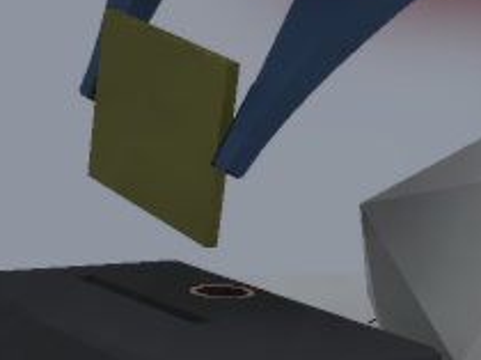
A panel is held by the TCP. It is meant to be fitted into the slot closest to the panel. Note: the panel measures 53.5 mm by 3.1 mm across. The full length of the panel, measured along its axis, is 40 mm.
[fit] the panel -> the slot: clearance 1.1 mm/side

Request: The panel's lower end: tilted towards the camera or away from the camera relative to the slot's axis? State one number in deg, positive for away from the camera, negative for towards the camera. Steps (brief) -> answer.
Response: If it were straight, the panel would be seen about 81° from end-on
It's seen about 73° from end-on
Its top leans 81 - 73 = 8° towards the camera, so its lower end points away from the camera
So: 8
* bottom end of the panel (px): [148, 209]
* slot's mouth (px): [140, 298]
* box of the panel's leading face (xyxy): [87, 175, 217, 248]
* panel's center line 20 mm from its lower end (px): [158, 124]
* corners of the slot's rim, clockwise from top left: [73, 276], [92, 275], [215, 322], [194, 324]
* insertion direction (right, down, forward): [-0.06, 0.98, 0.17]
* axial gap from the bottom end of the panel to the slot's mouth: 20.8 mm
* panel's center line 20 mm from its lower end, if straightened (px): [152, 121]
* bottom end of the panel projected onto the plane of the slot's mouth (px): [145, 300]
